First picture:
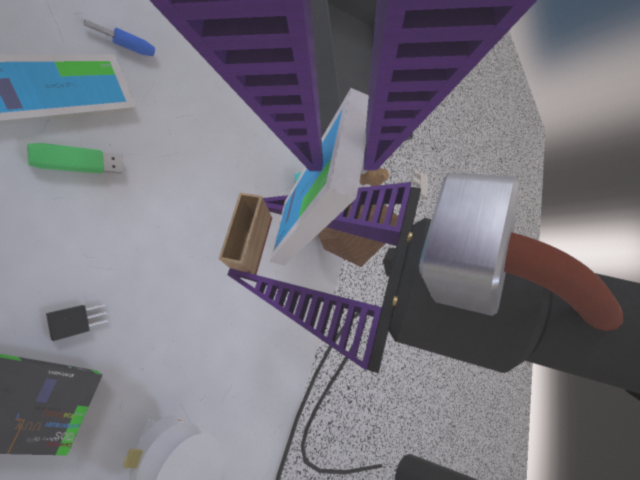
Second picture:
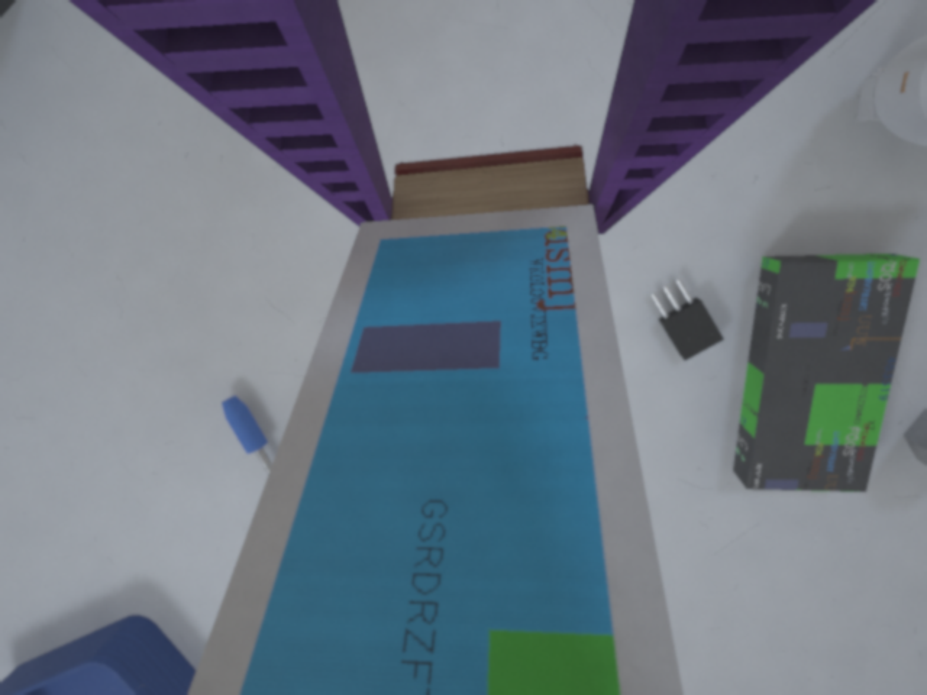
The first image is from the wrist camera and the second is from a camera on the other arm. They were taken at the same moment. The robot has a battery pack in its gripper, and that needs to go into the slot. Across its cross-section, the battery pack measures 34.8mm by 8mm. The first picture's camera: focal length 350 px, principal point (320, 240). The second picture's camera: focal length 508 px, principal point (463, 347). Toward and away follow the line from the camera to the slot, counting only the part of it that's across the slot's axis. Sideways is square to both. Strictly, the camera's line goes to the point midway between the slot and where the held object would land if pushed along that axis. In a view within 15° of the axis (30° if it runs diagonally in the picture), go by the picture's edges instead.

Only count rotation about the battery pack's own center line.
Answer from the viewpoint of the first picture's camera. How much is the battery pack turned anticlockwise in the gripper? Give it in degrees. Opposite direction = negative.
-11
